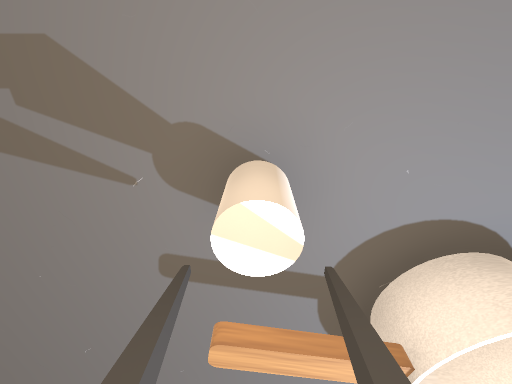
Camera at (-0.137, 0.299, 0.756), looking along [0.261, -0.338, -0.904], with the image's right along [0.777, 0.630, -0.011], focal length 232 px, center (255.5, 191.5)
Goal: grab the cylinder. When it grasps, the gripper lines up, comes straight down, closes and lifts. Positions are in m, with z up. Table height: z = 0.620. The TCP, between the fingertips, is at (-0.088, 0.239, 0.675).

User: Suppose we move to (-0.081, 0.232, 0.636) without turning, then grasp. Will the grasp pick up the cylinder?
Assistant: No
